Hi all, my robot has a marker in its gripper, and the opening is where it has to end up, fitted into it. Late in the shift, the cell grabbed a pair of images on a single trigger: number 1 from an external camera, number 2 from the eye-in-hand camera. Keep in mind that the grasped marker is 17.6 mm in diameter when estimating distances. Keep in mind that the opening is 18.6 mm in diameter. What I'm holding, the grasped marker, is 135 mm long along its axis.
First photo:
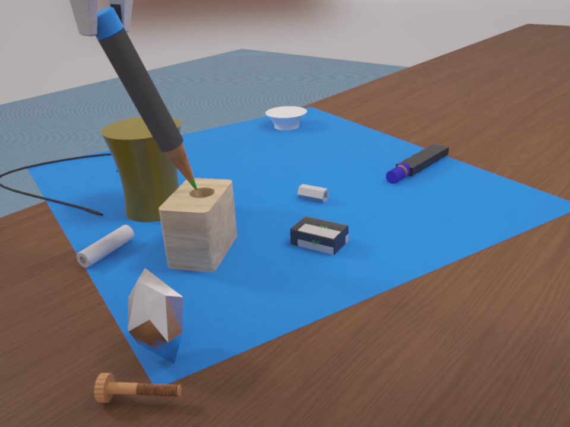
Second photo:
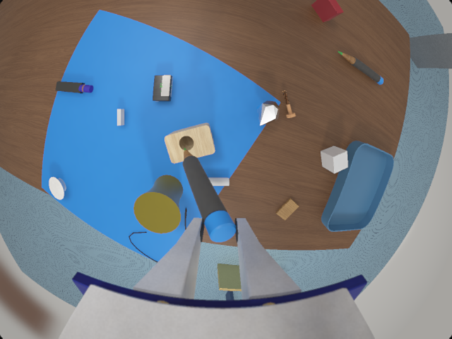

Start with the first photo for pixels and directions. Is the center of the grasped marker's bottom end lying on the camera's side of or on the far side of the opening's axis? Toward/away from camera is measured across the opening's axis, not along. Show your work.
The first photo: leading end at (196, 189), opening at (202, 192)
The second photo: leading end at (184, 148), opening at (186, 143)
Let g be the gap along the axis, d the offset away from the first photo's camera, and s the offset to the right in the first photo
s ≈ -3.8 mm
In the first photo it looks 2.8 mm out along the axis: 0.92 g + 0.39 d = 2.8
In the second photo it looks 6.8 mm out along the axis: 0.23 g + 0.93 d - 0.28 s = 6.8
Solving: g = 0.5 mm, d = 6.0 mm
Final answer: Far side

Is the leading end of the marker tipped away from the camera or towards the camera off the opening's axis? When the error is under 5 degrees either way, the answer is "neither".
Away

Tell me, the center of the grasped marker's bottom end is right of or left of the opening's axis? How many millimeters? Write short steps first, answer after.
Leading end at (196, 189), opening at (202, 192)
Gap along the axis ≈ 0.5 mm
Pushed straight in, it lands at (196, 190)
Its miss has a component of 5.3 px left
Scale that way ≈ 1.4 px/mm
Offset = 5.3 / 1.4 = 3.8 mm
Final answer: 3.8 mm left

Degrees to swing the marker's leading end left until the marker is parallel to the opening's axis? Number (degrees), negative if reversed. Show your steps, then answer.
Leading end at (196, 189)
50 mm back along its center line: (164, 132)
If it were straight, that would be at (188, 123)
The difference has a component of 24.0 px left
At about 1.48 px/mm, that's 24.0 / 1.48 = 16.2 mm
Its back end leans asin(16.2 / 50) = 19° that way, so its leading end points right
Final answer: 19
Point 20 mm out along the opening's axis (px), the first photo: (199, 166)
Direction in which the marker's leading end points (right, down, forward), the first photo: [0.34, 0.76, 0.56]
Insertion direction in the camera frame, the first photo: [0.04, 0.90, 0.43]
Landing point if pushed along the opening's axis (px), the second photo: (184, 148)
